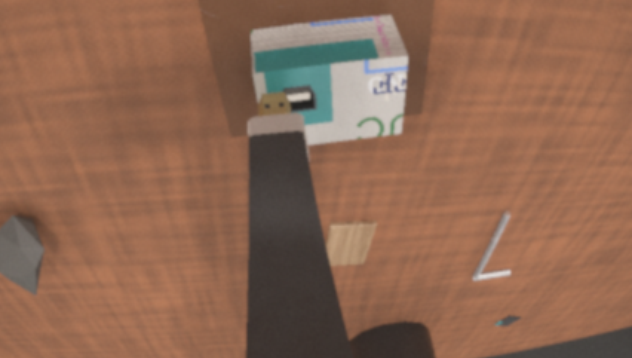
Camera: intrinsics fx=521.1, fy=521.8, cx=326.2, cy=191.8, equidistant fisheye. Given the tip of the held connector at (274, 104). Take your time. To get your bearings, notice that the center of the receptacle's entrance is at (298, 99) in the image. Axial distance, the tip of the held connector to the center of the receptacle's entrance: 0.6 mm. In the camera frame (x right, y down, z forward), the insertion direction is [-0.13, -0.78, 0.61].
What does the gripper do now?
Swing the held connector's tail end 7° away from the camera, pivoting on its leading end. Turn it 3° counterclockwise, as seen from its tail end. Move the held connector 6 mm right. Then slide it straight in.

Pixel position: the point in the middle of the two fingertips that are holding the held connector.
(279, 167)

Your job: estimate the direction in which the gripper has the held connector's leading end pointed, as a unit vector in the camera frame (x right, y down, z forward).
[-0.13, -0.71, 0.69]

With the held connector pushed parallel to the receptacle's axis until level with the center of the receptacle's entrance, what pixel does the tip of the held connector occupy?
(274, 102)

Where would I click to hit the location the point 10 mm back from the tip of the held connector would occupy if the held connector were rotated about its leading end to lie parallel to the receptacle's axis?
(276, 131)
